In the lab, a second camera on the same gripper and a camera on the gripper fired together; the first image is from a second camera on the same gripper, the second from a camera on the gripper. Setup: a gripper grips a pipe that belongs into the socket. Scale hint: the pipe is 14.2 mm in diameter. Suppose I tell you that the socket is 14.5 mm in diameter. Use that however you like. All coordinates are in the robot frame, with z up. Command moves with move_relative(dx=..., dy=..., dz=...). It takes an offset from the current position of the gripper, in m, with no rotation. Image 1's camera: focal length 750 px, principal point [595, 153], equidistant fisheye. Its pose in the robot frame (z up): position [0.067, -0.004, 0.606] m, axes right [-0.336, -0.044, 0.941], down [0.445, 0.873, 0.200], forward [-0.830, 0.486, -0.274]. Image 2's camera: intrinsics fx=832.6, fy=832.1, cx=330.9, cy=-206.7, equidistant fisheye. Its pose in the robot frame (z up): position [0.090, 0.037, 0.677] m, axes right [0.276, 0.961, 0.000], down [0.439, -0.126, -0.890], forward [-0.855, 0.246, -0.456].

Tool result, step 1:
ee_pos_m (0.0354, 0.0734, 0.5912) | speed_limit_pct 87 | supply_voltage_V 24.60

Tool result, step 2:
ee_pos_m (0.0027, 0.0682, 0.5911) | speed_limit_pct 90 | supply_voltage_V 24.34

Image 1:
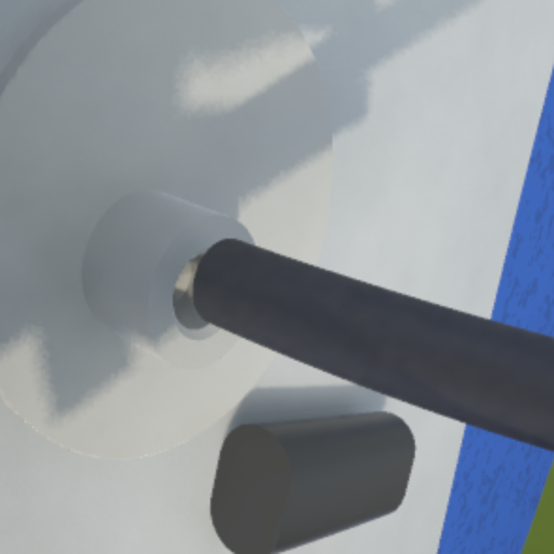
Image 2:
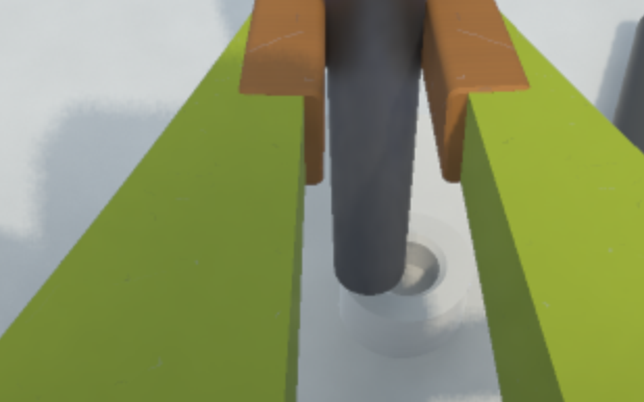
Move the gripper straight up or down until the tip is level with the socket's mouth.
move_relative(dx=0.0000, dy=0.0000, dz=-0.0118)
